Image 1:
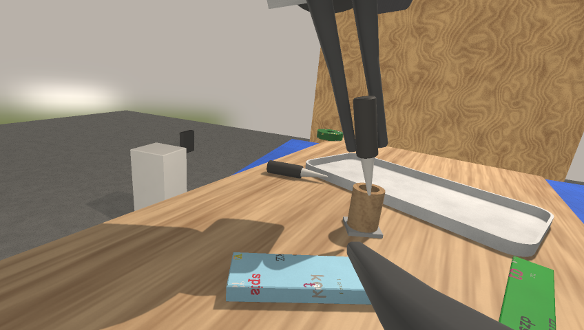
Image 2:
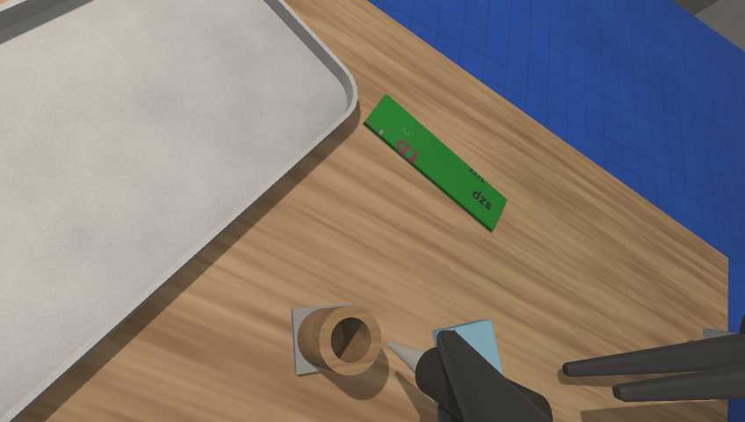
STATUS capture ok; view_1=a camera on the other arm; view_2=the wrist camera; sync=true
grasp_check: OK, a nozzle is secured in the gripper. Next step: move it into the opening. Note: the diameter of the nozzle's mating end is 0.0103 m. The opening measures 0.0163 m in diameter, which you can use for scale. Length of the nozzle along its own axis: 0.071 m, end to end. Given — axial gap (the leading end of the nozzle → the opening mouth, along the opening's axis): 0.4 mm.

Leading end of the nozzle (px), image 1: (369, 194)
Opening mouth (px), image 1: (369, 188)
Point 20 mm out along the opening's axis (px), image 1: (373, 164)
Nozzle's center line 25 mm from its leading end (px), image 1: (367, 162)
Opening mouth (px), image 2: (351, 339)
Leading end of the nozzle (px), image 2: (390, 344)
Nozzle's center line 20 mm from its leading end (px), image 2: (416, 360)
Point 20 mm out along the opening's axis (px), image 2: (372, 341)
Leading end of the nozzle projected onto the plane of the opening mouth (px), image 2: (389, 344)
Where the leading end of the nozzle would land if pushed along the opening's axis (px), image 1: (369, 195)

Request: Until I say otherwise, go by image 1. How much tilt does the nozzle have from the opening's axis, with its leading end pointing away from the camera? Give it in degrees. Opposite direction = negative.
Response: +4

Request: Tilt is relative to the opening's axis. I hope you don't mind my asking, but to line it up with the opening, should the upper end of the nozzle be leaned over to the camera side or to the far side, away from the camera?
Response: Far side

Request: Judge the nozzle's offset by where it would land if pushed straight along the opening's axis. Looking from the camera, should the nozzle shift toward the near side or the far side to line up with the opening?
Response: Far side

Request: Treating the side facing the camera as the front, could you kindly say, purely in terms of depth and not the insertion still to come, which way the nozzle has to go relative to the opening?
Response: Toward the back

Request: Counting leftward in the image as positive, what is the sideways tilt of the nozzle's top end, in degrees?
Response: 12°

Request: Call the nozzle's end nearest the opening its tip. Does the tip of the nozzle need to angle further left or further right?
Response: Further left
